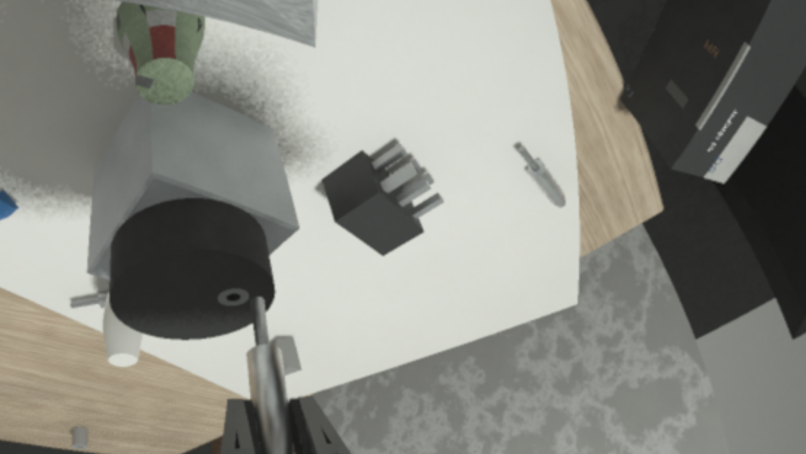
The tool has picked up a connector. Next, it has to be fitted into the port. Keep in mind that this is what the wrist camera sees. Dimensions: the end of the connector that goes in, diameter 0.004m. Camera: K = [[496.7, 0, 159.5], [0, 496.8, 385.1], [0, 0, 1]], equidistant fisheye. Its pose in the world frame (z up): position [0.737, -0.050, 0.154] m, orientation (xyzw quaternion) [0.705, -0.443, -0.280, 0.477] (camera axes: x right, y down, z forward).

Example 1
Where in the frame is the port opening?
(233, 297)
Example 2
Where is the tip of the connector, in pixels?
(256, 299)
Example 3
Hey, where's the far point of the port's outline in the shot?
(234, 301)
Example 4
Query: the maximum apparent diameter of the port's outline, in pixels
15
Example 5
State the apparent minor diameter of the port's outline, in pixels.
8
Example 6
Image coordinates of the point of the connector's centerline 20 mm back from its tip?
(264, 360)
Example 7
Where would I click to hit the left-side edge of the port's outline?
(226, 298)
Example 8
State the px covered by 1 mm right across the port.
3.3
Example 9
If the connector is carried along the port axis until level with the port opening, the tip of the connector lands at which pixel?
(253, 281)
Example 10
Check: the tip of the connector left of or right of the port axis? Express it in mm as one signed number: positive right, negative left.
+6.7
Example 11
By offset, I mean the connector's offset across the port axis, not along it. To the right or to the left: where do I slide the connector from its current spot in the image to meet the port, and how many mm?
To the left, 6.7 mm
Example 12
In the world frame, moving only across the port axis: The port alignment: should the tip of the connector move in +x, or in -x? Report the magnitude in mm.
10.0 mm -x
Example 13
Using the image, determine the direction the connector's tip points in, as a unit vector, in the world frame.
[-0.05, -0.05, -1.00]
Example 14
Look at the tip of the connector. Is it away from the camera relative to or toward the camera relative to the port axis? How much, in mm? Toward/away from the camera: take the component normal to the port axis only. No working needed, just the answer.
7.4 mm toward
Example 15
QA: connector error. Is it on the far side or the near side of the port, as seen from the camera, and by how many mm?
Near side, 7.4 mm
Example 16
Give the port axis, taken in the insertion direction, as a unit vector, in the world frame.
[0.00, 0.00, -1.00]
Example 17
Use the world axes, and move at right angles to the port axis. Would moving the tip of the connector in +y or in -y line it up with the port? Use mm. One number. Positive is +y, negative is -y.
+0.5
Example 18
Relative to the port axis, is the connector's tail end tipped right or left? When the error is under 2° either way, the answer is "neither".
neither
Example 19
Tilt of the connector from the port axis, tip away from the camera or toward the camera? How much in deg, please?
4° away
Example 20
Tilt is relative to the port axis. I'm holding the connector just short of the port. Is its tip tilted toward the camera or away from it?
Away from the camera.
